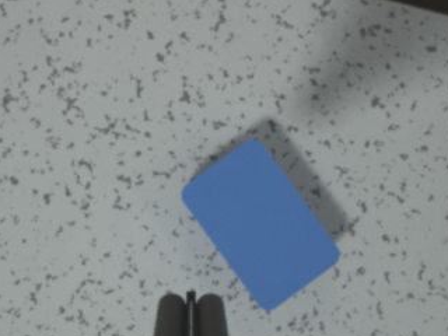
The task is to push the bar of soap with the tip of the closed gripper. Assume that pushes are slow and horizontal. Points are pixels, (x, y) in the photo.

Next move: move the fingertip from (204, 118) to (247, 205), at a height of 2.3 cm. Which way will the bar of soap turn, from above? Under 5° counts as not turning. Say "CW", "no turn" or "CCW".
no turn

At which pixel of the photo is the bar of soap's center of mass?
(257, 222)
